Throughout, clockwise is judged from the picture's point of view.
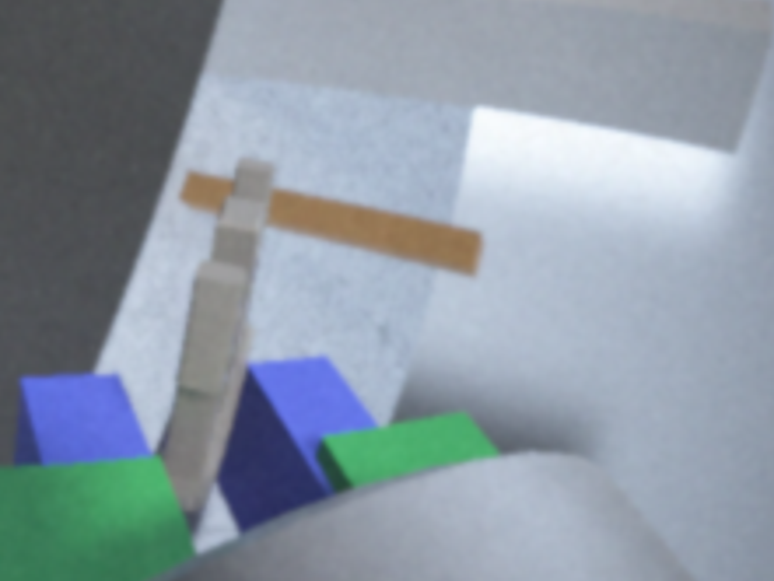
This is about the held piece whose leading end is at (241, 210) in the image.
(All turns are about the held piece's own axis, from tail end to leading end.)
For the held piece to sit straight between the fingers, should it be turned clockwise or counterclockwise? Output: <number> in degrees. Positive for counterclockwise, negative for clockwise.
31
